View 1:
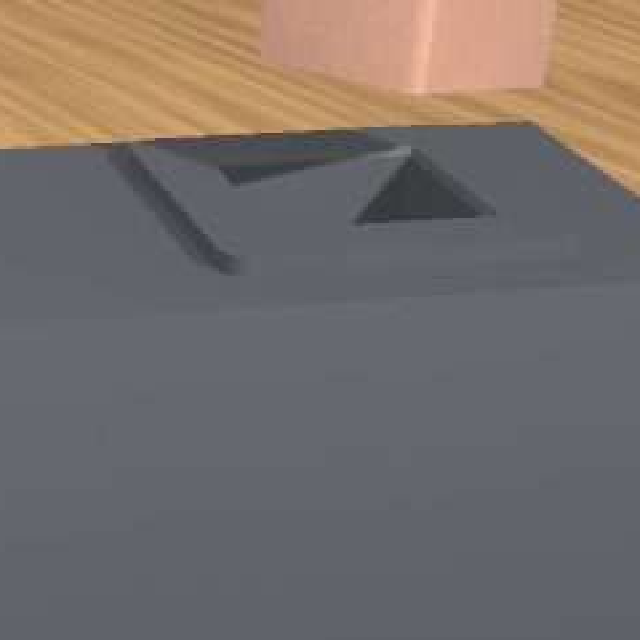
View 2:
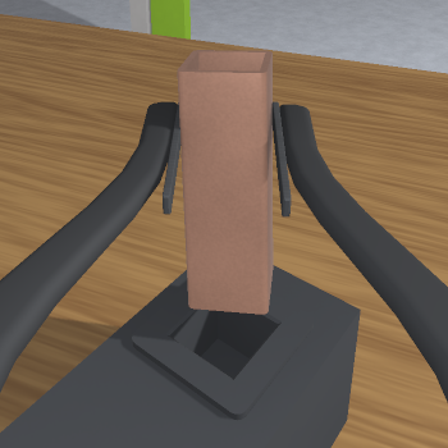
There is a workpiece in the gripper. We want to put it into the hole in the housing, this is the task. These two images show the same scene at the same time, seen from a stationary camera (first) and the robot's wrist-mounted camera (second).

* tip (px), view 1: (399, 71)
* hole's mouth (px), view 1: (348, 185)
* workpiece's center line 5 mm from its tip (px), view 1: (407, 17)
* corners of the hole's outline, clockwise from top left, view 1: (215, 158), (409, 148), (490, 213), (281, 226)
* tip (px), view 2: (232, 286)
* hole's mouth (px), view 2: (224, 327)
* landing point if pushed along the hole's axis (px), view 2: (232, 316)
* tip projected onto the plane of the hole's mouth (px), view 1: (388, 181)
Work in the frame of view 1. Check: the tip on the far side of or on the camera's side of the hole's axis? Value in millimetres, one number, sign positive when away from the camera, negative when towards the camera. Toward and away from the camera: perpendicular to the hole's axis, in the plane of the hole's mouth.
2.1
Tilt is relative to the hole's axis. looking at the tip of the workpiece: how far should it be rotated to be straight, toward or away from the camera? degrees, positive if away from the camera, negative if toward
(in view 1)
+8°
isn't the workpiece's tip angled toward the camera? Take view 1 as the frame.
yes
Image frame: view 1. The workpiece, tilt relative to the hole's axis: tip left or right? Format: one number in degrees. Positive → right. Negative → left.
-3
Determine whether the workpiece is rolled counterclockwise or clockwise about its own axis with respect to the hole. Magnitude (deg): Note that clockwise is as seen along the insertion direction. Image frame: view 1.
29 degrees counterclockwise
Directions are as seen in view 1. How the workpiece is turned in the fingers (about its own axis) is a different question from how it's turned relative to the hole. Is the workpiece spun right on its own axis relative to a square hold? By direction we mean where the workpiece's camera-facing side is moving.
no
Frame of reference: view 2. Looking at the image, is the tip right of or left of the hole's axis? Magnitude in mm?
2.1 mm right
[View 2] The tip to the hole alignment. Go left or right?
left
